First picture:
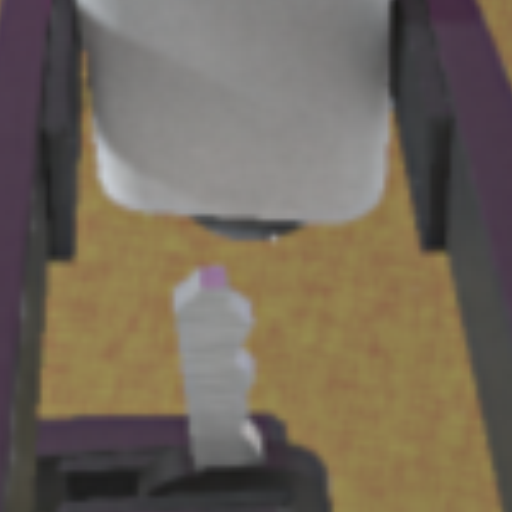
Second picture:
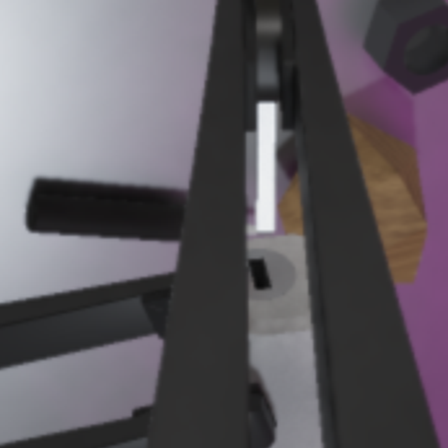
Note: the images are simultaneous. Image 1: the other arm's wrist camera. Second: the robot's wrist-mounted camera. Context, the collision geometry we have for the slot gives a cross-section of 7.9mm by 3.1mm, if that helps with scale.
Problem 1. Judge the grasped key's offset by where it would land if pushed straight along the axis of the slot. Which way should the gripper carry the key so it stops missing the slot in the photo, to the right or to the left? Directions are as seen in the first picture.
It should carry it to the right.
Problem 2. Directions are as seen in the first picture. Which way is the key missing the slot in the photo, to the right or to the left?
It's missing it to the left.
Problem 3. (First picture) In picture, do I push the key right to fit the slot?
Yes
